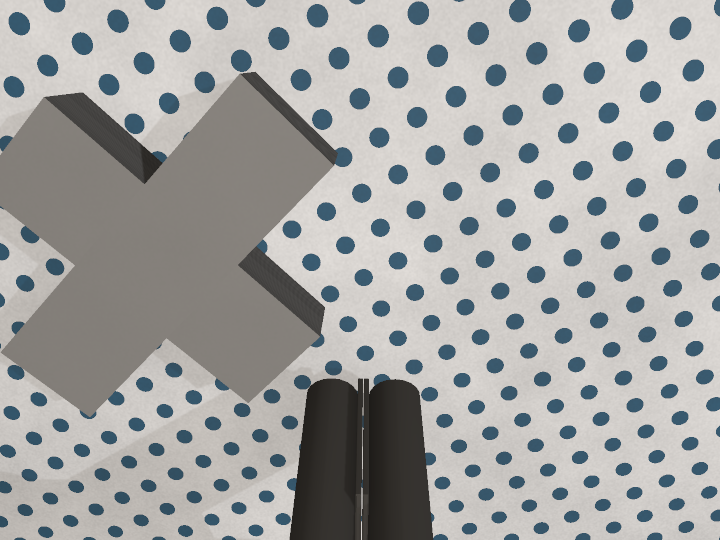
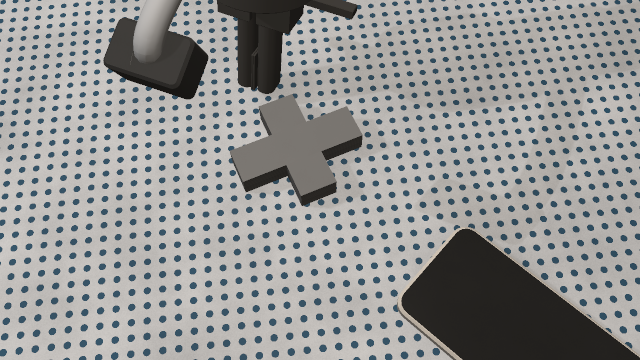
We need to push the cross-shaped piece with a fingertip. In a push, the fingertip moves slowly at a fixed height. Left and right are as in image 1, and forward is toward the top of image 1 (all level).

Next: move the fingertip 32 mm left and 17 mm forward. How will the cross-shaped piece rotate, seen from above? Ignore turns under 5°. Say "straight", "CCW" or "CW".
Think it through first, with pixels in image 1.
The push goes from (363, 407) to (230, 346).
In image 1, it goes mostly left.
The center of mass is at (168, 253). Projected to the push's height, it's at (163, 258).
The push's line passes below the center of mass.
Pushing left, below the center of mass, turns it clockwise.
Answer: CW

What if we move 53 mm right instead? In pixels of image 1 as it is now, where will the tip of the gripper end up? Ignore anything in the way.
(574, 409)

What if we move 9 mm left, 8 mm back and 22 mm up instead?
(319, 495)

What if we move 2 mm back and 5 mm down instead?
(363, 402)

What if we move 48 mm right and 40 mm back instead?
(536, 533)
